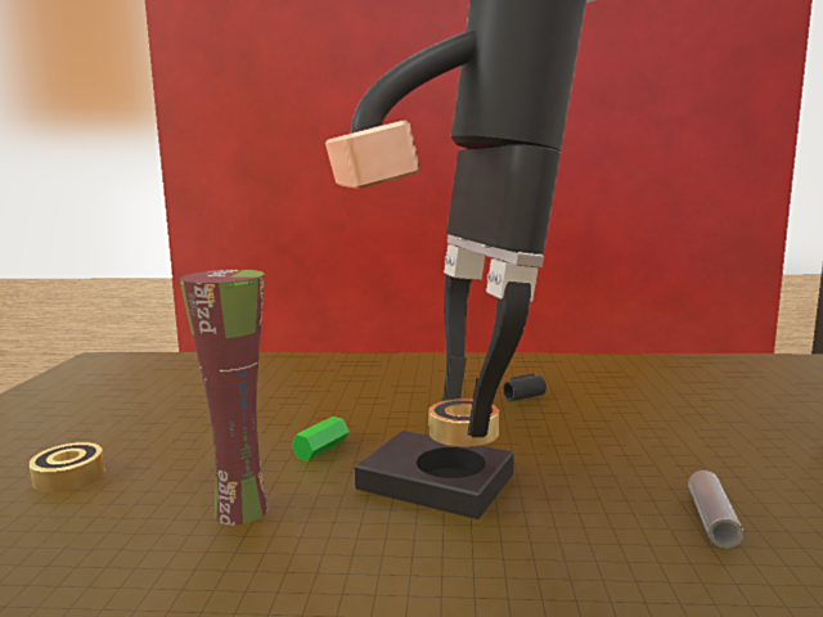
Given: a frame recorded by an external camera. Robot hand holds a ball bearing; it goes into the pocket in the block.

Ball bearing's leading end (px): [463, 433]
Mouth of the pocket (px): [450, 461]
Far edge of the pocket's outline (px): [451, 447]
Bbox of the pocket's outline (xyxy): [416, 447, 485, 478]
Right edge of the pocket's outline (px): [485, 462]
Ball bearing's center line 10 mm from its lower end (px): [463, 415]
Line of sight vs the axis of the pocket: 64.2°
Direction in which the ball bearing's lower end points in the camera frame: [0.03, 0.98, 0.18]
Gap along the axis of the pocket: 18 mm
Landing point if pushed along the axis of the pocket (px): [463, 463]

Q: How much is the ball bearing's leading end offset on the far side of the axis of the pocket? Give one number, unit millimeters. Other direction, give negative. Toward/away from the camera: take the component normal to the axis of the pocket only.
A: -2

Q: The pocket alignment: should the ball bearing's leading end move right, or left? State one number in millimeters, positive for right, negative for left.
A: -7

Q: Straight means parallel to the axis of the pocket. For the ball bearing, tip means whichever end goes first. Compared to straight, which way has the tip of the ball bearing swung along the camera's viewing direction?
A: Toward the camera

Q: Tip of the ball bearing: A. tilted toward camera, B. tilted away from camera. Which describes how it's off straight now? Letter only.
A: A
